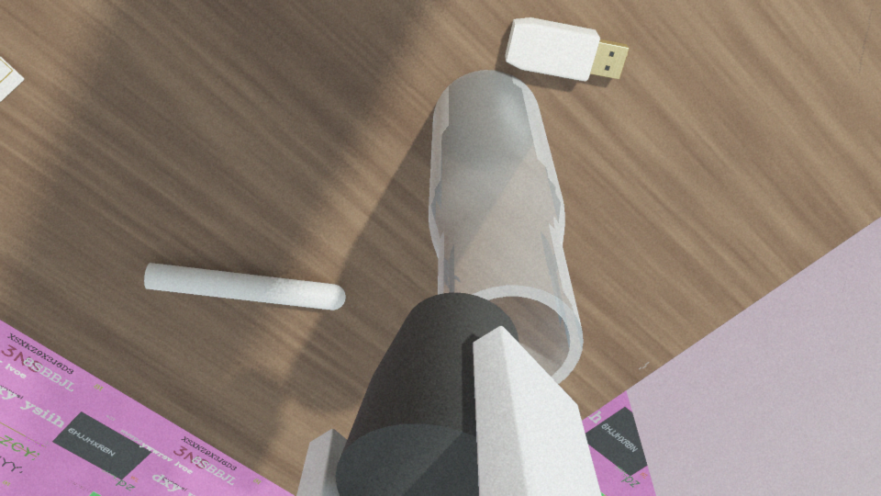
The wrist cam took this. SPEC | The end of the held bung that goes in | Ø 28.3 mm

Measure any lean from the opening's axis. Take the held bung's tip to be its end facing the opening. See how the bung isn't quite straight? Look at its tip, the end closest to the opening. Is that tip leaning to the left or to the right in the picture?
Right

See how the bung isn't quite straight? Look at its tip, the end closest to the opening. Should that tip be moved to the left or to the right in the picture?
Left

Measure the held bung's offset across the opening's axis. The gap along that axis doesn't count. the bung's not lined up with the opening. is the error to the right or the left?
to the left

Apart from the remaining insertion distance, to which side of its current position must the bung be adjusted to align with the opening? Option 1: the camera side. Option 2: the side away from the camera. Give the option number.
2

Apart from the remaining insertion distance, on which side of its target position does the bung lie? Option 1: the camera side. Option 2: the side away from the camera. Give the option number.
1
